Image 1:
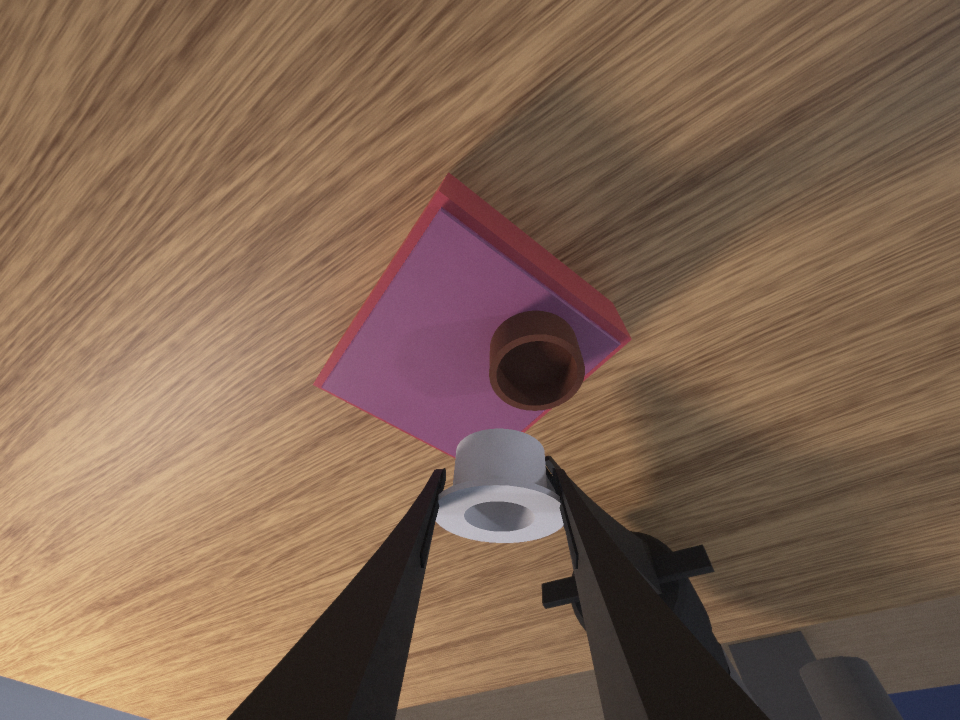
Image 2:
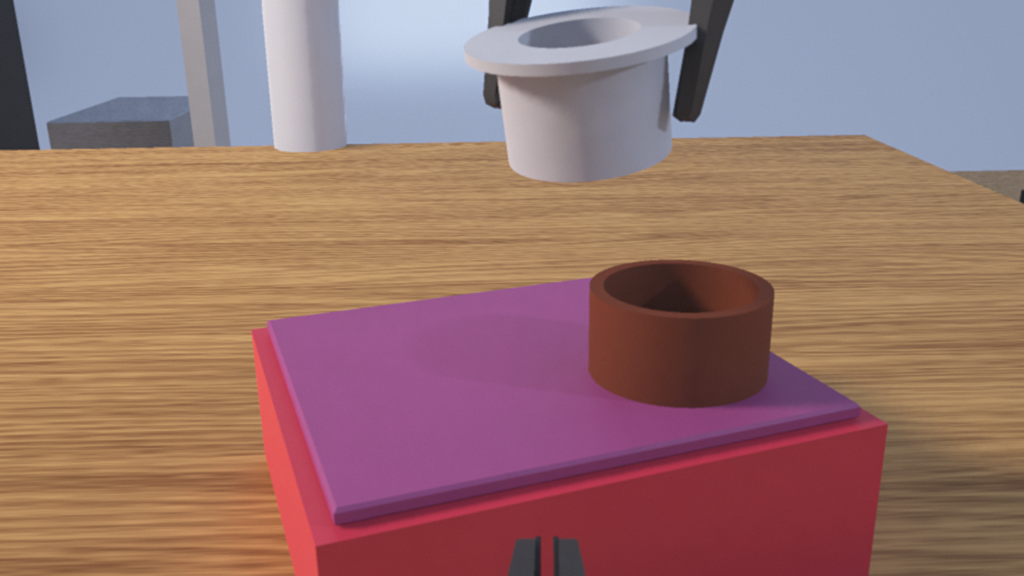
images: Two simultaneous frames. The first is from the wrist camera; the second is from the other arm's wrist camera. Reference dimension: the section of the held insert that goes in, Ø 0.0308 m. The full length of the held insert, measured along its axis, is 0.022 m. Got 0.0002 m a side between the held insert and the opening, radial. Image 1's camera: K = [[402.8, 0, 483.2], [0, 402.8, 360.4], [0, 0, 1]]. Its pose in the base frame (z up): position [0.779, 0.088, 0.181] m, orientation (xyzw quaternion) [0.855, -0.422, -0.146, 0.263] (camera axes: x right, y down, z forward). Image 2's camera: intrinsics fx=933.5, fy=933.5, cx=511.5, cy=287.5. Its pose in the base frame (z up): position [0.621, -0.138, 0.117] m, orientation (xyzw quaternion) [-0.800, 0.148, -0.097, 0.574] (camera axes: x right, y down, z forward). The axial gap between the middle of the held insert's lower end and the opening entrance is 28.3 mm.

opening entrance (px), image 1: [536, 375]
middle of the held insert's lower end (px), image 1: [500, 454]
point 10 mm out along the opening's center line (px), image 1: [538, 391]
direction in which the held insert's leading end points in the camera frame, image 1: [0.04, -0.71, 0.70]
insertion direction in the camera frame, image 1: [0.03, -0.57, 0.82]
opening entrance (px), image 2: [680, 286]
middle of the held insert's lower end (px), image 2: [589, 151]
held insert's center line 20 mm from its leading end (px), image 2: [580, 45]
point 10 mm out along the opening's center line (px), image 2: [682, 238]
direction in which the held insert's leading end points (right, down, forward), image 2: [0.12, 0.88, 0.45]
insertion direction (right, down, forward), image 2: [0.01, 0.95, 0.32]
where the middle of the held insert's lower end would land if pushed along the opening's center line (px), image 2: [587, 293]
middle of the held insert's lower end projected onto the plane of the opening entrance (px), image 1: [499, 401]

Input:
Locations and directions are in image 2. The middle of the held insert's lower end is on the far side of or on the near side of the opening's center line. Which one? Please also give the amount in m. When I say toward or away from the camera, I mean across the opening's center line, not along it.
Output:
near side, 0.0063 m

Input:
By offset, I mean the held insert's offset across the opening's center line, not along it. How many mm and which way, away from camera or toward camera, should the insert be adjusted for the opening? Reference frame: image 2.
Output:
6.3 mm away from the camera.

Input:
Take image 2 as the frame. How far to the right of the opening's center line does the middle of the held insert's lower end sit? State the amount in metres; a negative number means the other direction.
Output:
-0.0183

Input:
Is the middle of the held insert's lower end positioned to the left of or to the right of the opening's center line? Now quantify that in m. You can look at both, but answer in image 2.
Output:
left, 0.0183 m

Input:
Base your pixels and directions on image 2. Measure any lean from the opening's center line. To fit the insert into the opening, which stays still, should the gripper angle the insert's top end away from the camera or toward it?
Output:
Angle the top end 9 degrees away from the camera.

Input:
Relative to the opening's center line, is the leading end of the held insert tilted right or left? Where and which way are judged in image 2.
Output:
right

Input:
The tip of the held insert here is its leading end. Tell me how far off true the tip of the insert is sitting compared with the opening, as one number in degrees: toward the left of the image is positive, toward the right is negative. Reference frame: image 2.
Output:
-5°
